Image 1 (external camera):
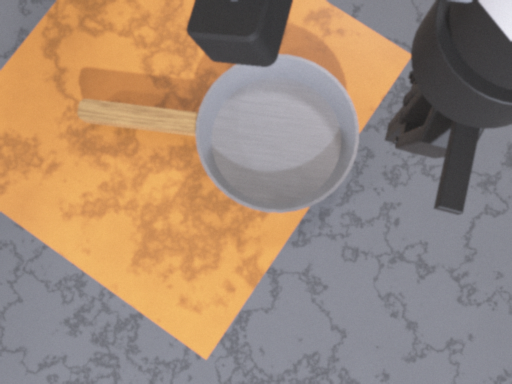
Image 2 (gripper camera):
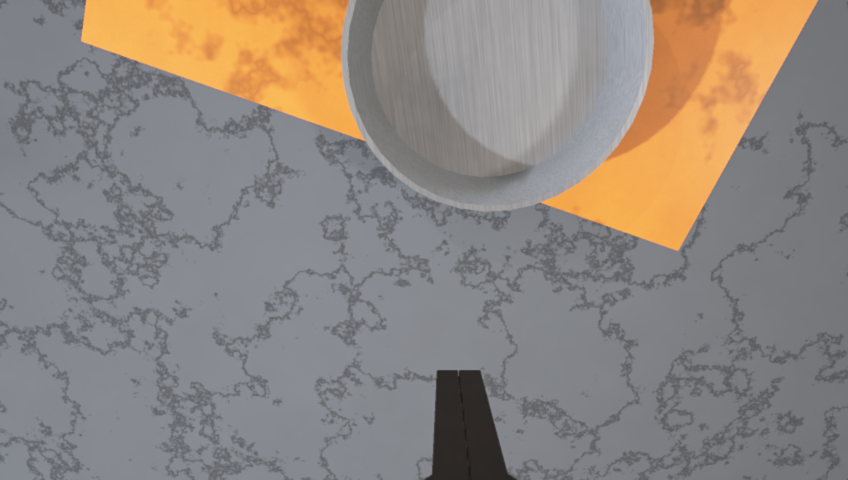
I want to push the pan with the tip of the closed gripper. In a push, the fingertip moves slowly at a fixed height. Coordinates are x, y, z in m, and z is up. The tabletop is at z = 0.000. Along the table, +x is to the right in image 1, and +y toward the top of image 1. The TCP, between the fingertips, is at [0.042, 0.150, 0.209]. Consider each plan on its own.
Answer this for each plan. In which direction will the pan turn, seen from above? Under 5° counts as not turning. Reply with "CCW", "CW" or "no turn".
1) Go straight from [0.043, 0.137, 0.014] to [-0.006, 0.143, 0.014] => CW
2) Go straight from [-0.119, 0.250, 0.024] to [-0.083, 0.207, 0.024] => CCW
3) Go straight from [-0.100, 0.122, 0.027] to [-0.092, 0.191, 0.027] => CW
